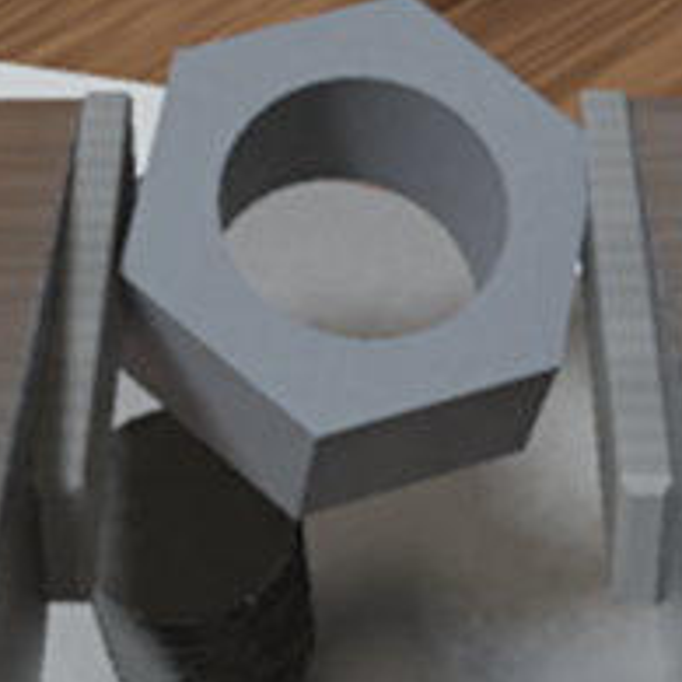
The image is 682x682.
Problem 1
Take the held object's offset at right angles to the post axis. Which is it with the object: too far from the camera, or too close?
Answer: Too far from the camera, 4.1 mm.

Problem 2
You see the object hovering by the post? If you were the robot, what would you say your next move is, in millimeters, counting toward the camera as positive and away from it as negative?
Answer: +4.1 mm

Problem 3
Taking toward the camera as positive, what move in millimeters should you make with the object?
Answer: 4.1 mm

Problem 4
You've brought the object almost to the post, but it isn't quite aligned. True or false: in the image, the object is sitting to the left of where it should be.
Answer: False

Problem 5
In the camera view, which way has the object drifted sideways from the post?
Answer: To the right

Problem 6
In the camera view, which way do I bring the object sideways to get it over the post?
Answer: To the left

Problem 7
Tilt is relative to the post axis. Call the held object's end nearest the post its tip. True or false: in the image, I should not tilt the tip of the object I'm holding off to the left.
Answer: True

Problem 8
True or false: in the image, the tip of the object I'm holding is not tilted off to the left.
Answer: False
